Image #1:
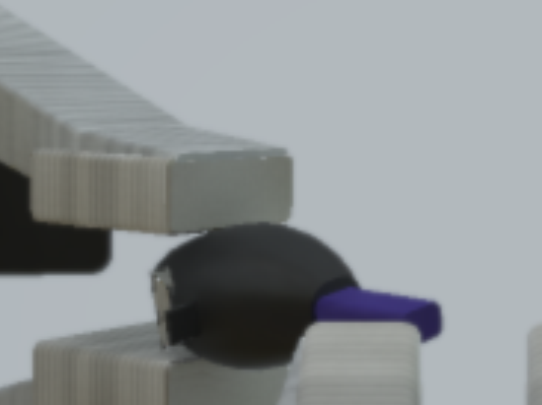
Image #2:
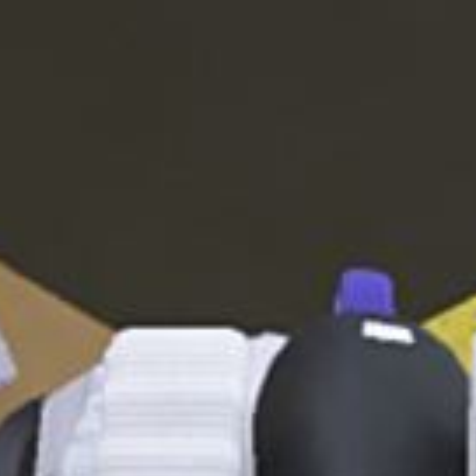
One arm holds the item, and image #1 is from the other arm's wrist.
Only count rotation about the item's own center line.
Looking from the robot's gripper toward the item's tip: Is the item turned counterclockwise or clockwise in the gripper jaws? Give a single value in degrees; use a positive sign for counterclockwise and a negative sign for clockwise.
-11
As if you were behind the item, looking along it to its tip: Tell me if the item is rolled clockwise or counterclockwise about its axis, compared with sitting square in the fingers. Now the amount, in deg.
11 deg clockwise
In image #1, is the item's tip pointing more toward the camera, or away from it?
toward
